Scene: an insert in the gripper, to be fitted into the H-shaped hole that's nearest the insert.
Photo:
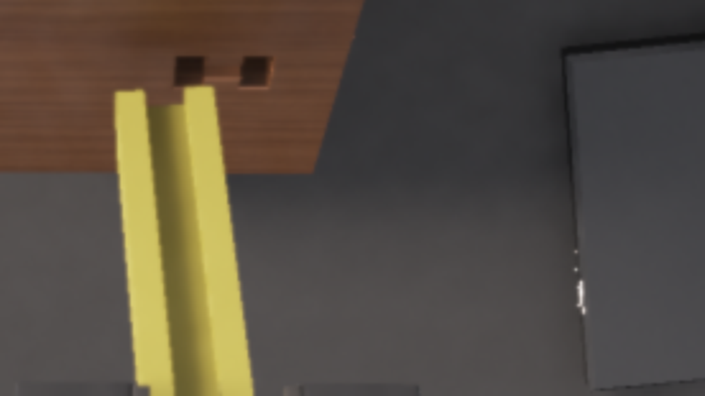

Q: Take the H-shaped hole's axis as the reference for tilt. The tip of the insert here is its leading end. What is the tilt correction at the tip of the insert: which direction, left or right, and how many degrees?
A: Right, 5°

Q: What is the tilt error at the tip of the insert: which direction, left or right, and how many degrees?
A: Left, 5°

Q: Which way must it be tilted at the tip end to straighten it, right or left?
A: right

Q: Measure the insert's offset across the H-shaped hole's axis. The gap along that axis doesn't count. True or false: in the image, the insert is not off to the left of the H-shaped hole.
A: False

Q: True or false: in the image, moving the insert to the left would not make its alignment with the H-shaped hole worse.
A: False

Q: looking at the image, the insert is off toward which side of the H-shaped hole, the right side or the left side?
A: the left side

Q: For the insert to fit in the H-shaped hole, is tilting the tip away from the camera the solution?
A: No

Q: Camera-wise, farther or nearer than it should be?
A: Nearer
